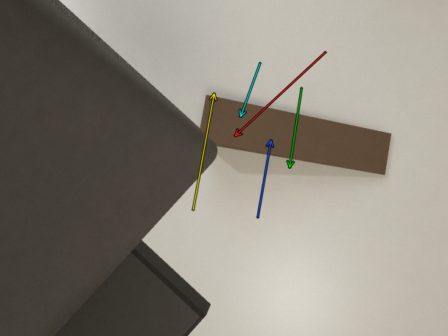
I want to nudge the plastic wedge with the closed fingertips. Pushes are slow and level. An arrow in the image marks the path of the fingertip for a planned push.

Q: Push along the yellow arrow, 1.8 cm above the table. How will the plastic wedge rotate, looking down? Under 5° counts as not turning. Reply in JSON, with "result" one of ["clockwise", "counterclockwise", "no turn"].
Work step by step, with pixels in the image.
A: The push goes from (193, 209) to (214, 93).
In the image, it goes mostly up.
The center of mass is at (273, 133).
The push's line passes left of the center of mass.
Pushing up, left of the center of mass, turns it clockwise.
Answer: {"result": "clockwise"}
